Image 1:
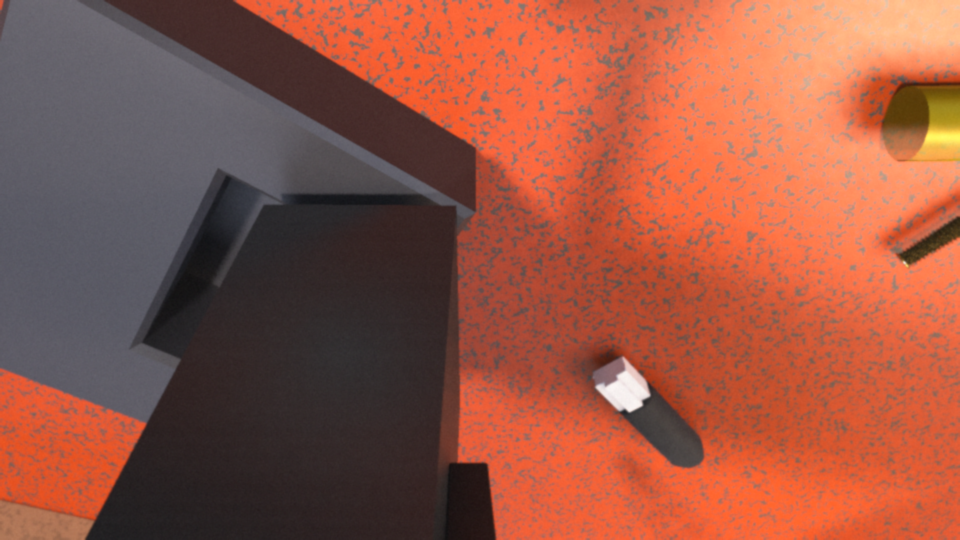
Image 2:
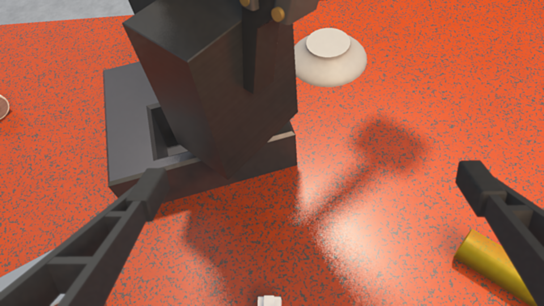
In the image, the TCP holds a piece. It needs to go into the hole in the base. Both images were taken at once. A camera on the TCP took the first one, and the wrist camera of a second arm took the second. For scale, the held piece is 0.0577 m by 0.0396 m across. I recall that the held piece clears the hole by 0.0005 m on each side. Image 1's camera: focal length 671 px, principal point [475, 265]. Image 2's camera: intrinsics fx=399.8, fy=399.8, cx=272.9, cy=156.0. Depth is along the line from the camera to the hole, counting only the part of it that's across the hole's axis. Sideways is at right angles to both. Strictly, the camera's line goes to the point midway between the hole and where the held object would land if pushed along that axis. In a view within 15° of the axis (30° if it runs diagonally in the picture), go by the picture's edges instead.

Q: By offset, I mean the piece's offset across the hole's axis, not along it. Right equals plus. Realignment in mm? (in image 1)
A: -25.7 mm

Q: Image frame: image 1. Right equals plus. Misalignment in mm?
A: 25.7 mm

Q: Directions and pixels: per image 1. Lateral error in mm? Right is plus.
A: 25.7 mm

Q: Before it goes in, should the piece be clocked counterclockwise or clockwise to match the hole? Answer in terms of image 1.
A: clockwise

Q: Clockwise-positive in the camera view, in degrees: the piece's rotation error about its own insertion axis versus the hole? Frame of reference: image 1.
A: -34°

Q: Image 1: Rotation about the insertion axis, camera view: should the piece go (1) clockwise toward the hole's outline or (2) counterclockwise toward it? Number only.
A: 1

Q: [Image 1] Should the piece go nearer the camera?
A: No

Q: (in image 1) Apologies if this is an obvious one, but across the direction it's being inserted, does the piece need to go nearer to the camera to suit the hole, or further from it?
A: further

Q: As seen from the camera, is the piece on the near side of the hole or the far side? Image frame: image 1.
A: near
